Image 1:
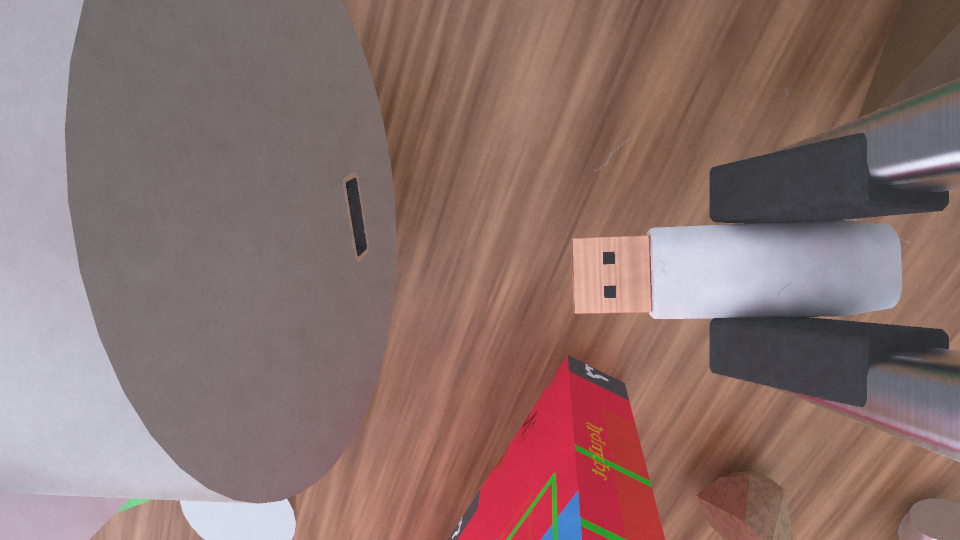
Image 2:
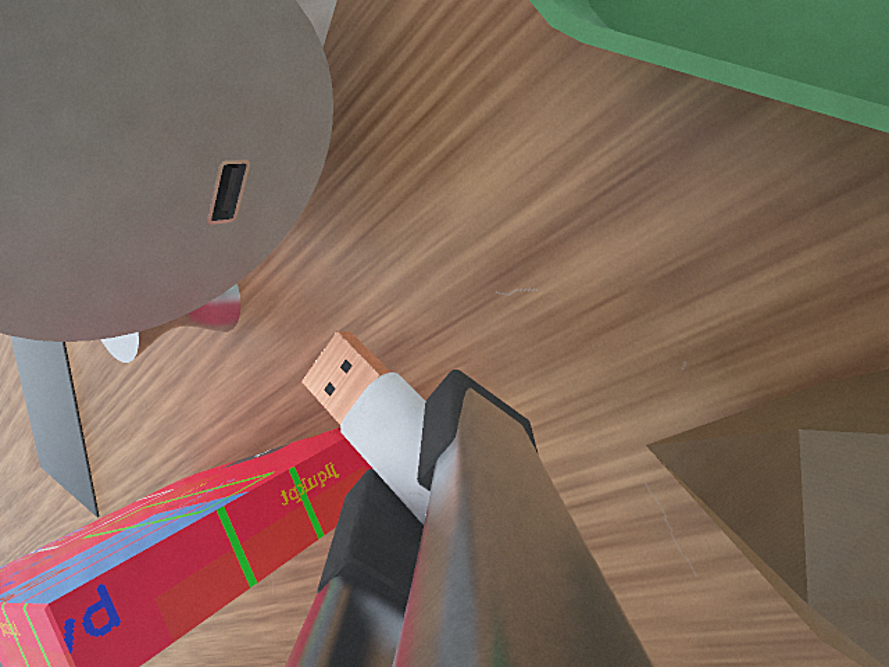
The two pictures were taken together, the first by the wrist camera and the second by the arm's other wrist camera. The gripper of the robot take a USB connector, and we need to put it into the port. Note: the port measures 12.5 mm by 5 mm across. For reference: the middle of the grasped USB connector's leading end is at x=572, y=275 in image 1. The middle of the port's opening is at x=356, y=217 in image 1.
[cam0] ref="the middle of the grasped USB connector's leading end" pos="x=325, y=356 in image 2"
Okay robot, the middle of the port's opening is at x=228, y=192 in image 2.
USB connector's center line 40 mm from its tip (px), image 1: x=845, y=267
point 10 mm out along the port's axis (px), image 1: x=415, y=214
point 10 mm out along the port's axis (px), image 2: x=260, y=223
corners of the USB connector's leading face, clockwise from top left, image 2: x=336, y=330, x=351, y=330, x=316, y=380, x=300, y=381
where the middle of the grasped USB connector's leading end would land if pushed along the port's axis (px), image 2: x=215, y=240
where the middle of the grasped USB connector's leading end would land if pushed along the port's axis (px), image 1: x=365, y=280

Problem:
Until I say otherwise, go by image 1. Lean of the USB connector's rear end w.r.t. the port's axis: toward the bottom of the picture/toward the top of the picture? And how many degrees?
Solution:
up, 1°

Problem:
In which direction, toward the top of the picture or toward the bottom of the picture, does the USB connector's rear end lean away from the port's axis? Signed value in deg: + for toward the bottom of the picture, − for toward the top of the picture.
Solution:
-1

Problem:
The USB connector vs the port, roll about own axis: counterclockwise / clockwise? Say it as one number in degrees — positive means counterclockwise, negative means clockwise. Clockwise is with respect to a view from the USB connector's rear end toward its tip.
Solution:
-20

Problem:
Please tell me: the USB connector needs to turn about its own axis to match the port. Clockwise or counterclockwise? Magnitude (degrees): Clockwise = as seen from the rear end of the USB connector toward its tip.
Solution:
counterclockwise, 20°

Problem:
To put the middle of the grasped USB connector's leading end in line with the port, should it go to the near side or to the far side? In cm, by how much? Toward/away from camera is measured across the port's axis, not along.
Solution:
near side, 0.29 cm

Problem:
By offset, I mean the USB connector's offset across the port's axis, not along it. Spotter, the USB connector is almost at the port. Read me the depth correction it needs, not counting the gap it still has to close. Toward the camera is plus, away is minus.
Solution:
+2.9 mm

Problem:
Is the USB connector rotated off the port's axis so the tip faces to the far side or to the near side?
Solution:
far side

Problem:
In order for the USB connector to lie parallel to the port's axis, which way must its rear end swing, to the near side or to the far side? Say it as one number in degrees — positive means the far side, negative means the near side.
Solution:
2

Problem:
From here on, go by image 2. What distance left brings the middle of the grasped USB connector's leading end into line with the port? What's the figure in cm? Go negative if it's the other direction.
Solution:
-0.82

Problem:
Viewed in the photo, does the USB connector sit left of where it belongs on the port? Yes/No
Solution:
Yes
